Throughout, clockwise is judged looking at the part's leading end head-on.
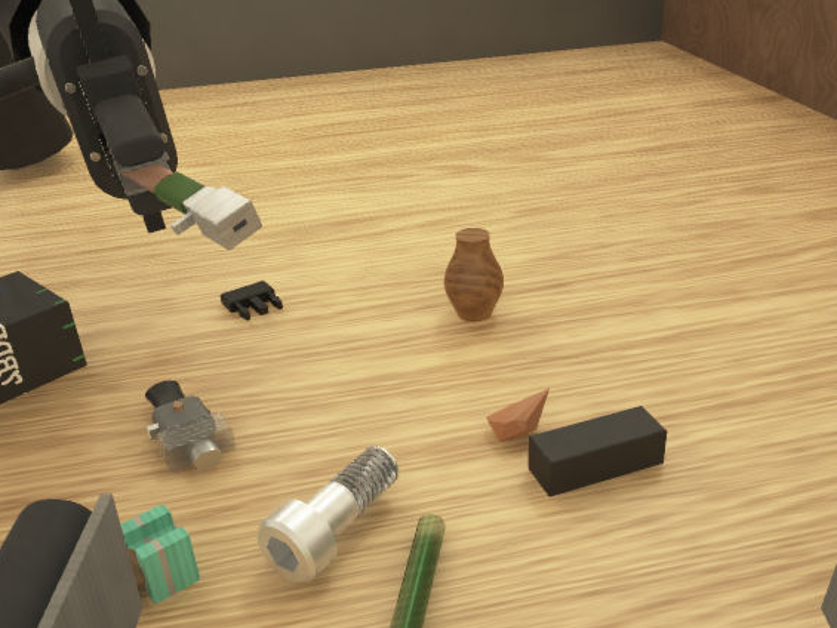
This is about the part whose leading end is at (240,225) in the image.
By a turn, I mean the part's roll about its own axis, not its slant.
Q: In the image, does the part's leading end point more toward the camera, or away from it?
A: Toward

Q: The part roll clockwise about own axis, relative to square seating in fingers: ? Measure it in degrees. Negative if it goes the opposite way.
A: -10

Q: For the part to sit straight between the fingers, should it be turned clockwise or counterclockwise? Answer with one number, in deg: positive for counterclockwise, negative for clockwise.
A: -10
